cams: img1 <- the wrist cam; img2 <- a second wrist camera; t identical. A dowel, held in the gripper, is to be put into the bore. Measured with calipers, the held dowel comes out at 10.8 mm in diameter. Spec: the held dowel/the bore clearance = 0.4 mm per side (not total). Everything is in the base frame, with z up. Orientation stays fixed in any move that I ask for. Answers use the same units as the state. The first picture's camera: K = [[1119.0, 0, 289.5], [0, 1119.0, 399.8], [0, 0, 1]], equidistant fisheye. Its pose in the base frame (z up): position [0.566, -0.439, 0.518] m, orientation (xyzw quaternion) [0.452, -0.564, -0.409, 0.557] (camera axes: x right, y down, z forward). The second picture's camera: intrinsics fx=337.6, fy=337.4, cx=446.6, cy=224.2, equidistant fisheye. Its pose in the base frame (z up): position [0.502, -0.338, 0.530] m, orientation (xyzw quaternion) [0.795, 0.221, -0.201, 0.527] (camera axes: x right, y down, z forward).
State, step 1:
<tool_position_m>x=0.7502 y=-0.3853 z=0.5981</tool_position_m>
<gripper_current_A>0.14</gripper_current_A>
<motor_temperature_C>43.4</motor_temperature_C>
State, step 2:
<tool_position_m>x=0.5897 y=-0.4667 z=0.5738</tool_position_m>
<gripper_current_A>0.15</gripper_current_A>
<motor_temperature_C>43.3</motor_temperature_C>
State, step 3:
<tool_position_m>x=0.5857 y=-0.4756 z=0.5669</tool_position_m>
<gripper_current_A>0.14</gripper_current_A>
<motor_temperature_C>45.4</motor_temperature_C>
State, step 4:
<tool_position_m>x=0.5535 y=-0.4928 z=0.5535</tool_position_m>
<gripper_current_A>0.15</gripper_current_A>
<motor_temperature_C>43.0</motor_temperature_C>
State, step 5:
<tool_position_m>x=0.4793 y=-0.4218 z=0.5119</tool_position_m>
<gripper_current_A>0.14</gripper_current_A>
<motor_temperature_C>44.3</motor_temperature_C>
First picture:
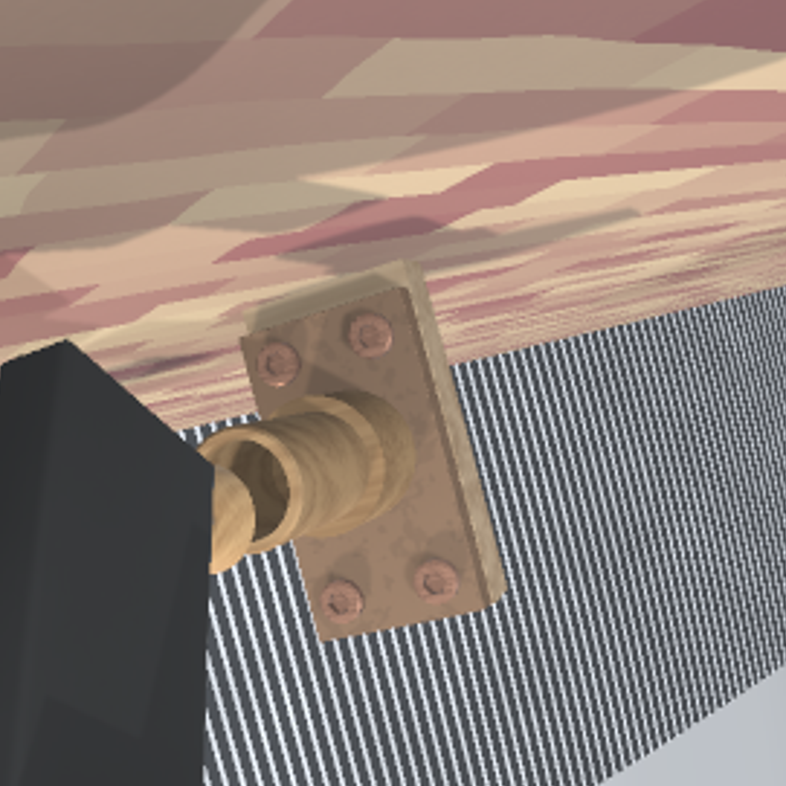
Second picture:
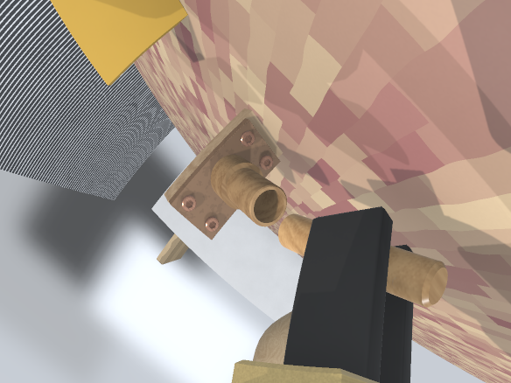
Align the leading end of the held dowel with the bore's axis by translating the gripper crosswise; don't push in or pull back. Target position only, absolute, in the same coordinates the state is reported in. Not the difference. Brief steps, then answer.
Now at x=0.4793 y=-0.4218 z=0.5119
Move by x=-0.0011 y=0.0024 z=-0.0017
x: 0.4793 - 0.0011 = 0.4782
y: -0.4218 + 0.0024 = -0.4194
z: 0.5119 - 0.0017 = 0.5102
So: x=0.4782 y=-0.4194 z=0.5102
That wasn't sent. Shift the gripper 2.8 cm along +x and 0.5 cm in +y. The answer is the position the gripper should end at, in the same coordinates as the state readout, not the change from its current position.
x=0.5073 y=-0.4168 z=0.5119
